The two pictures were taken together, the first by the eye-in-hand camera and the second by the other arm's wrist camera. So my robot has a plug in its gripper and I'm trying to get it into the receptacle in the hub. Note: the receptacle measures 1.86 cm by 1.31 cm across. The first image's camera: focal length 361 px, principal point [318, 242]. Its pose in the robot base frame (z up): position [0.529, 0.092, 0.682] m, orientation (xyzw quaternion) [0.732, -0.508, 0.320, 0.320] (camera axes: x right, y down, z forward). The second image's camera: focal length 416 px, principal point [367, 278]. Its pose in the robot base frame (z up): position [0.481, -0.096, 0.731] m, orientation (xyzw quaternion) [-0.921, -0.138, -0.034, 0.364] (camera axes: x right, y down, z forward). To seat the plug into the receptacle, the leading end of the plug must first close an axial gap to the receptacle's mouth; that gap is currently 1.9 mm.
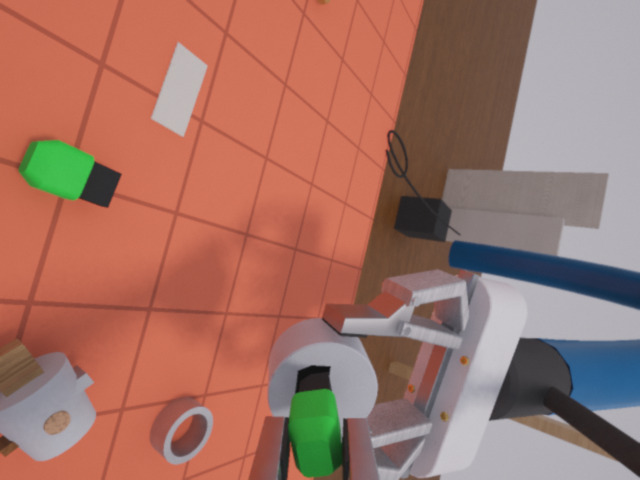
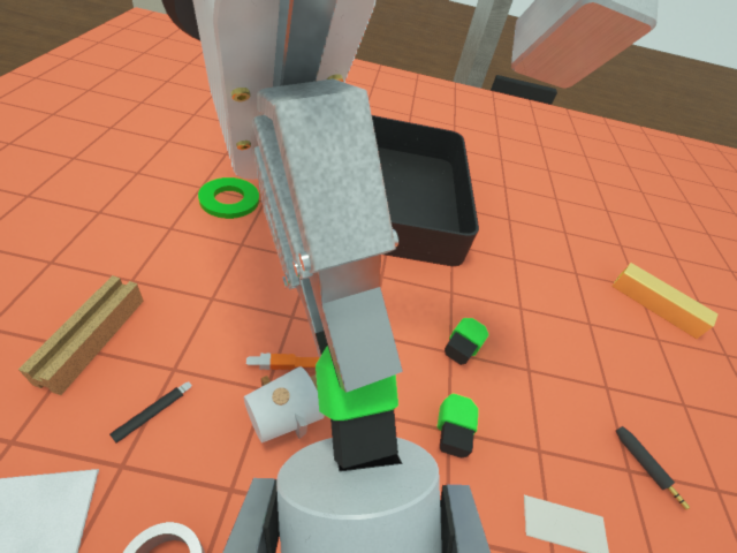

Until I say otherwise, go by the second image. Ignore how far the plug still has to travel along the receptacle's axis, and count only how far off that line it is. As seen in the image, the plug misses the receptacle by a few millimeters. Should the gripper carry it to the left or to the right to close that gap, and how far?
To the right, 1 mm

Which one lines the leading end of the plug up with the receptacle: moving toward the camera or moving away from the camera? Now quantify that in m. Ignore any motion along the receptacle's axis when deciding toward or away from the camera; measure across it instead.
0.002 m away

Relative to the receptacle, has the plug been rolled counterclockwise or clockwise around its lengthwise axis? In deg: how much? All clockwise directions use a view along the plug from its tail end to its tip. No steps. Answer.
16.6° counterclockwise

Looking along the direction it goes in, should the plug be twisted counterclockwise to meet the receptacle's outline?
No.

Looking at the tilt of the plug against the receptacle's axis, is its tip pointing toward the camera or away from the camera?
Toward

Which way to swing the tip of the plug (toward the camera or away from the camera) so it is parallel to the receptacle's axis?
Away

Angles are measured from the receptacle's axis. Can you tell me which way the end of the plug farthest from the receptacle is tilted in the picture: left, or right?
Left

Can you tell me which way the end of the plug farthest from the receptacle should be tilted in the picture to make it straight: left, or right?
Right
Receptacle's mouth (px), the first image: [312, 385]
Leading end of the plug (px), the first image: [317, 392]
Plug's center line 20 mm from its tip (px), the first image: [316, 426]
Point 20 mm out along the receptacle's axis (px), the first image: [317, 418]
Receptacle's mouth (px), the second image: [367, 457]
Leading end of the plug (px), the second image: [362, 455]
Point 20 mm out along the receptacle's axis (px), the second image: [364, 394]
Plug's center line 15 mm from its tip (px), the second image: [358, 405]
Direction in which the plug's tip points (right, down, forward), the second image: [0.09, 0.99, -0.07]
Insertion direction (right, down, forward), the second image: [0.04, 1.00, 0.05]
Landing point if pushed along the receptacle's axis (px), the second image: [363, 461]
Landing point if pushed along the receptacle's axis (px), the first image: [316, 389]

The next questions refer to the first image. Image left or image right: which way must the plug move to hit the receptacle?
Image left

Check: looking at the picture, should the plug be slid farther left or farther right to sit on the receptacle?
Farther left
